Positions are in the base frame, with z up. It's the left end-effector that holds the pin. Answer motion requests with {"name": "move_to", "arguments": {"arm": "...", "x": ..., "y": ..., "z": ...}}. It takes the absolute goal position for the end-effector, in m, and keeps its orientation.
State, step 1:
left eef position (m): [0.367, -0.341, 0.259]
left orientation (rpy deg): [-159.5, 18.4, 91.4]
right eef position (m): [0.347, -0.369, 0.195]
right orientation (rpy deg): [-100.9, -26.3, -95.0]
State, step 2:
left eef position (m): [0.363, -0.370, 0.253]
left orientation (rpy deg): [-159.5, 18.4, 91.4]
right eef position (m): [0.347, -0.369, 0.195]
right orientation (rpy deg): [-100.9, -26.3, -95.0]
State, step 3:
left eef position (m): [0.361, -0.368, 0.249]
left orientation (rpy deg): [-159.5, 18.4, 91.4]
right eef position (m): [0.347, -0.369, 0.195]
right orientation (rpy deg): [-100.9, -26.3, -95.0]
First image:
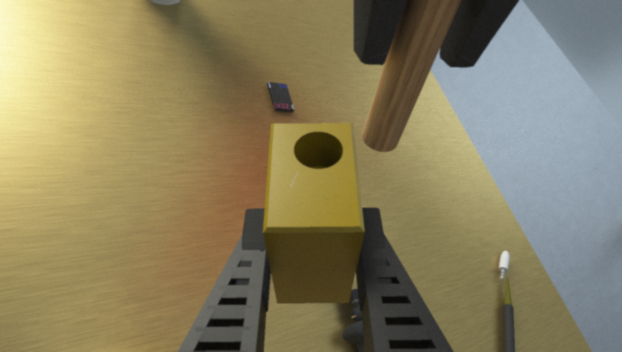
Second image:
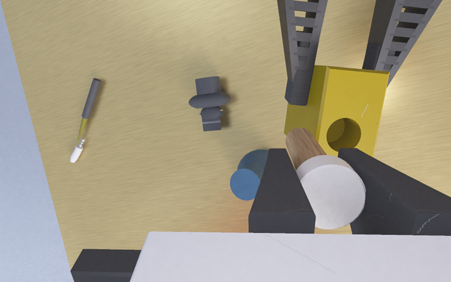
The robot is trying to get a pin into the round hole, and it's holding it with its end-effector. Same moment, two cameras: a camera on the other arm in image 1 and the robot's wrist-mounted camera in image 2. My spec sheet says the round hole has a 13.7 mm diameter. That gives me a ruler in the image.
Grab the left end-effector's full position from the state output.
[0.361, -0.368, 0.249]
